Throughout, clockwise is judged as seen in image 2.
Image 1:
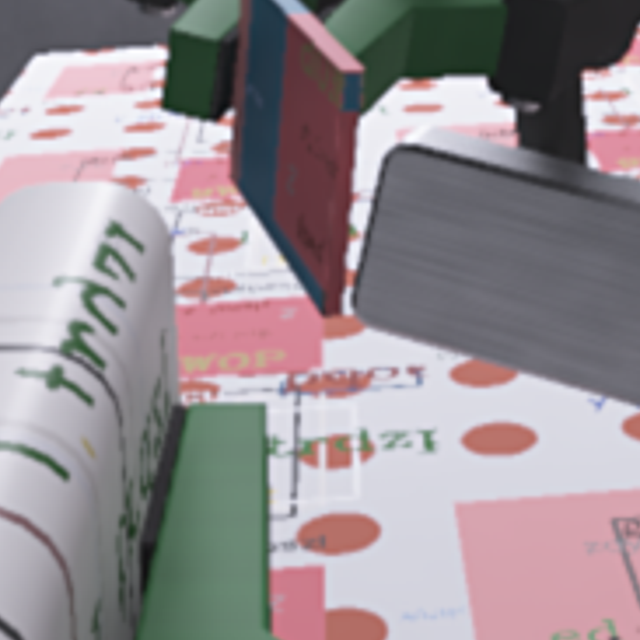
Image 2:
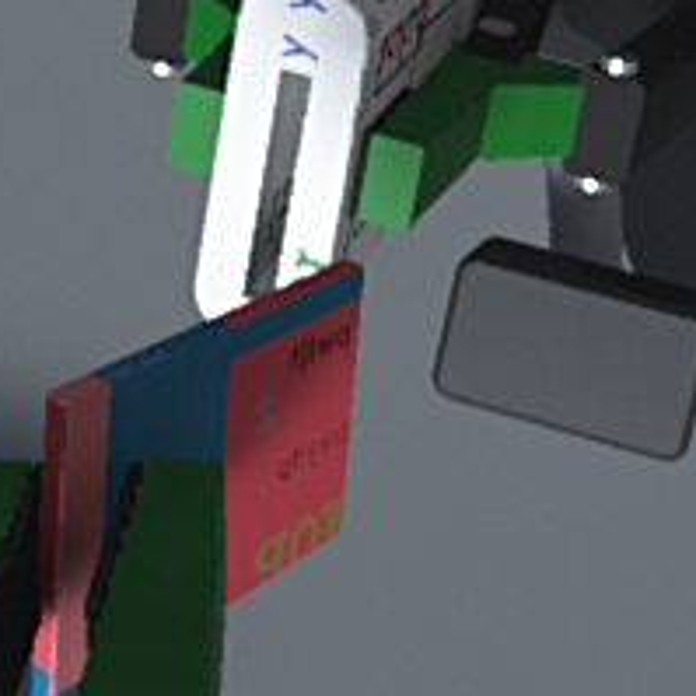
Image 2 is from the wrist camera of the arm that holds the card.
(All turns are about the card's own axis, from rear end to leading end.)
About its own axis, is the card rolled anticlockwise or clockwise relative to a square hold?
Clockwise
